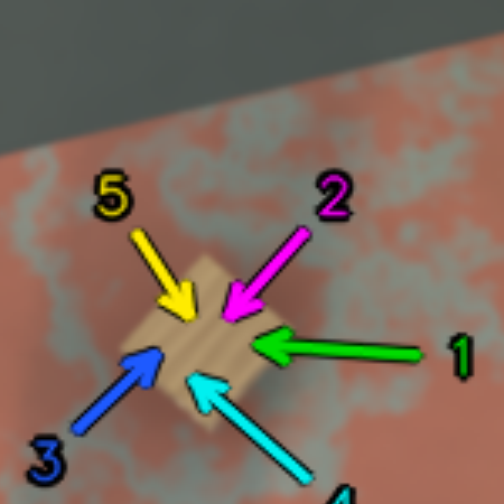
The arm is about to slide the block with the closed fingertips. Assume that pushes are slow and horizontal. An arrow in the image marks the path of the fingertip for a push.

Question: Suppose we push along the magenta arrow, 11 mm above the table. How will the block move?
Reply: It slides along with almost no turn.
